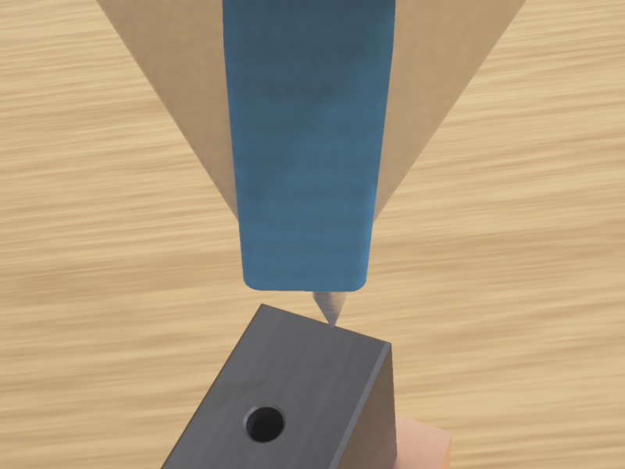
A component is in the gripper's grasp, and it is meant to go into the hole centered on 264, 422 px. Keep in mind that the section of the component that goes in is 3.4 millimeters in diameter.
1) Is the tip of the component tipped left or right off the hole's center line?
left

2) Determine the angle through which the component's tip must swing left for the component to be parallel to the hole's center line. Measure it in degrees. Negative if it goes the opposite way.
-3

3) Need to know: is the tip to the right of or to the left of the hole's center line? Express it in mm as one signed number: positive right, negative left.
+9

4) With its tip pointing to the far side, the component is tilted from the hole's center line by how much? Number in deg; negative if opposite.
-1

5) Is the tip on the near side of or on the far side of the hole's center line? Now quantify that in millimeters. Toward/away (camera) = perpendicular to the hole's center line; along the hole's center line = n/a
far side, 5 mm

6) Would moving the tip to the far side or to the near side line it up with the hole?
near side
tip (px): (332, 325)
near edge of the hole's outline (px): (267, 439)
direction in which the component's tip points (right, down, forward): [0.07, 0.70, 0.71]
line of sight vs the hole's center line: 30°
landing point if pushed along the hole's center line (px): (337, 358)
